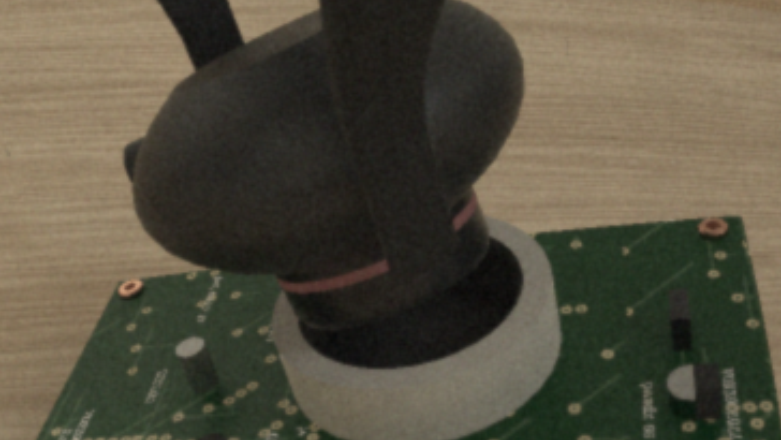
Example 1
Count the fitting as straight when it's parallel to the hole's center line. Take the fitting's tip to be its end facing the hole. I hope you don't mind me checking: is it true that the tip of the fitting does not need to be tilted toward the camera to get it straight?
Yes
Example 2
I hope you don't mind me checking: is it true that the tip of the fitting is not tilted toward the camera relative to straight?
No
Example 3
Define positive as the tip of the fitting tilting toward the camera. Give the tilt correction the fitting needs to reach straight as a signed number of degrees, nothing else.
-14
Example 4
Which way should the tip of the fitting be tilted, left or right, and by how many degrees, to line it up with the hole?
Left, 8 degrees
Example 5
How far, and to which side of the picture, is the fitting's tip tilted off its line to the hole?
8° to the right
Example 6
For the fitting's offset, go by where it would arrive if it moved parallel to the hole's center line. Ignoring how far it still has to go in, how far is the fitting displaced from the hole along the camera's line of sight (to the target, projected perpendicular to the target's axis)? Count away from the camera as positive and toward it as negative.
-1.6 mm
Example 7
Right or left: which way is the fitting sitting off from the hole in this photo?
left
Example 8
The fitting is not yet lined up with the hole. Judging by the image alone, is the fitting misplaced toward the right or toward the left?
Toward the left
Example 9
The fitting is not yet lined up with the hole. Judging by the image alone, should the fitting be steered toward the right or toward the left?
Toward the right
